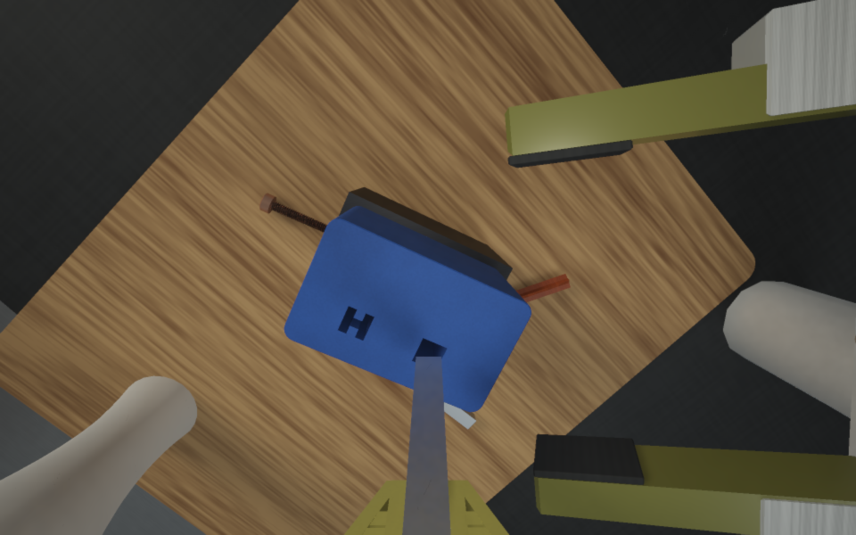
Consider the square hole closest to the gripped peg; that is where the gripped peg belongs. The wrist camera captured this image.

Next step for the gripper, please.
Swing the gripped peg's back end 3° to the right, pivoting on its tip. Twist it 25° clockwise, as seen from its back end. Shift the gripped peg 0.8 mm to the right. Then guide it straight in.
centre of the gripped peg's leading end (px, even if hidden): (428, 367)
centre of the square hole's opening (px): (429, 354)
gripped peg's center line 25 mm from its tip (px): (428, 408)
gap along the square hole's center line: 11.9 mm
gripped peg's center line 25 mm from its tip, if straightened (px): (432, 405)
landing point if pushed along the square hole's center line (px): (427, 353)
